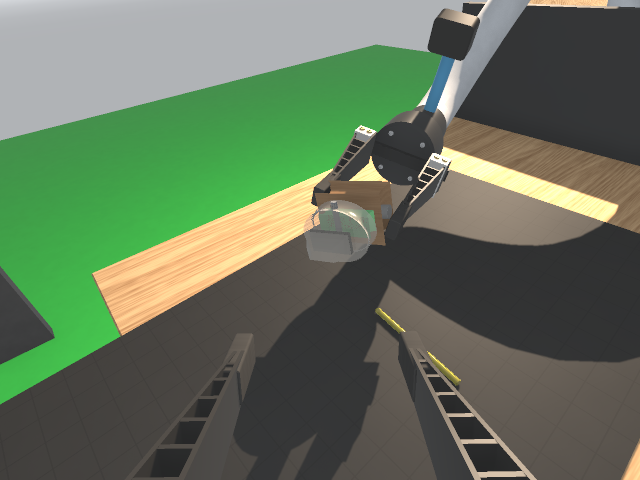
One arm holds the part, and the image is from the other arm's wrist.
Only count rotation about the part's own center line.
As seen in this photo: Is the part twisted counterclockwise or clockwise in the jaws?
Counterclockwise

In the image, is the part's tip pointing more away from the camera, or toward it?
Toward
